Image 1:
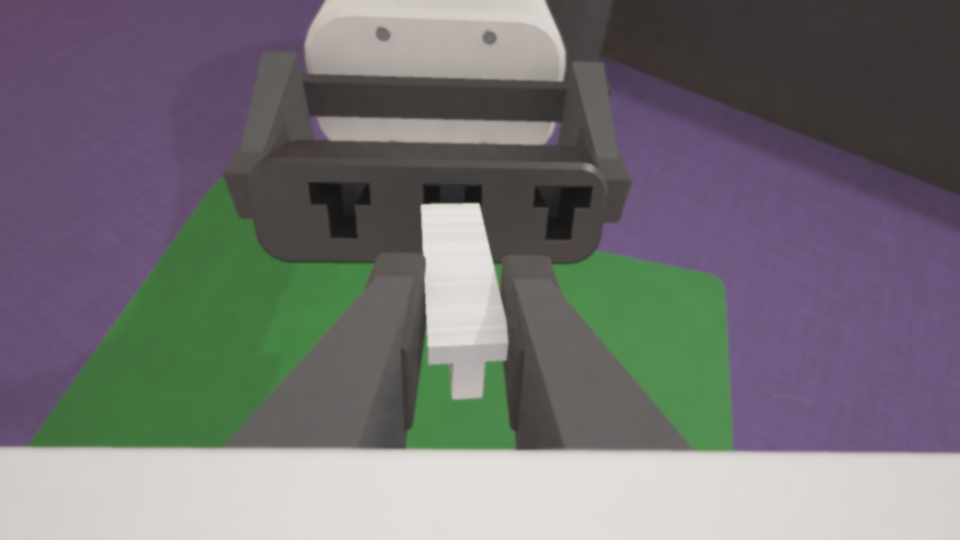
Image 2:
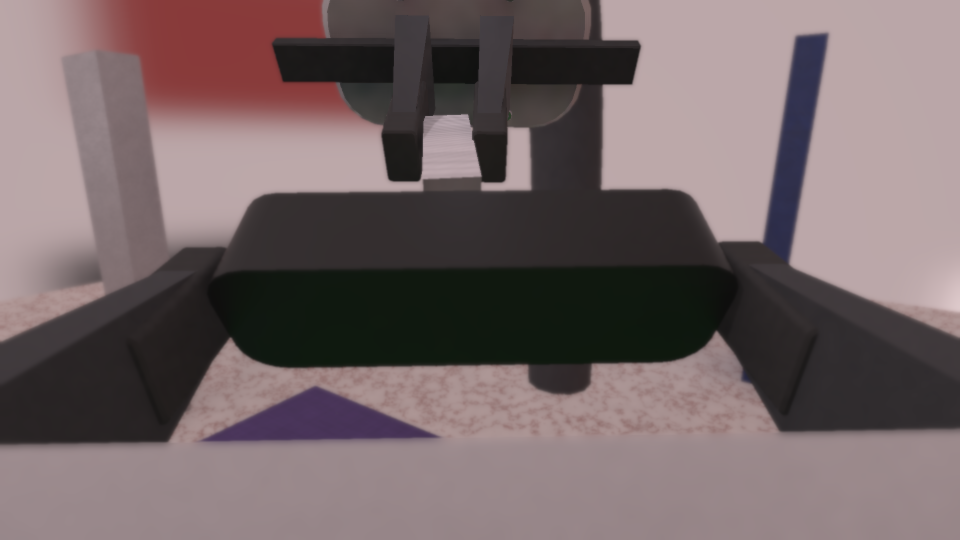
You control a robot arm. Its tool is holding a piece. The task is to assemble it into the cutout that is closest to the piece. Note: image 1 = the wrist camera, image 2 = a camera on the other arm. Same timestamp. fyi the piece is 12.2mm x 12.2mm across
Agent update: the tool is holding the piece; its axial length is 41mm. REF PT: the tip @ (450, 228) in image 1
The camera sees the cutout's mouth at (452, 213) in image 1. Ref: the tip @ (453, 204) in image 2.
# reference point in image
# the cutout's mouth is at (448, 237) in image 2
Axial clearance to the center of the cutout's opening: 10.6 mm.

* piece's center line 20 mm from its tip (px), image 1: (457, 285)
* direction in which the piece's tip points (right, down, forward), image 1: [-0.12, -0.60, 0.79]
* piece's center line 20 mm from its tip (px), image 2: (449, 167)
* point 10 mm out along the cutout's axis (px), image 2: (449, 206)
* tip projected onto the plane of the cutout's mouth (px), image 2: (452, 237)
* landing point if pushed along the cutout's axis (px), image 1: (449, 212)

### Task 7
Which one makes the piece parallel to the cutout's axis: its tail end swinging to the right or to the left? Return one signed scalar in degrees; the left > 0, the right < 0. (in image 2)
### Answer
-3

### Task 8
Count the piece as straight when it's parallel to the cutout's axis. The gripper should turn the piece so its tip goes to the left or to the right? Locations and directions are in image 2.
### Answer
So the tip goes to the left.

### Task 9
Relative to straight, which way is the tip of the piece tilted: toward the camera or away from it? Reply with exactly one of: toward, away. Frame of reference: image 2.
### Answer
toward

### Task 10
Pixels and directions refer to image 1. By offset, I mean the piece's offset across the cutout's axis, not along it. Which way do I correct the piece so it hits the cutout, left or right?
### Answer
right

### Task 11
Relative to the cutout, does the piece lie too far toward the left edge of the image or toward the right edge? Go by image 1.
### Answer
It lies too far toward the left edge.
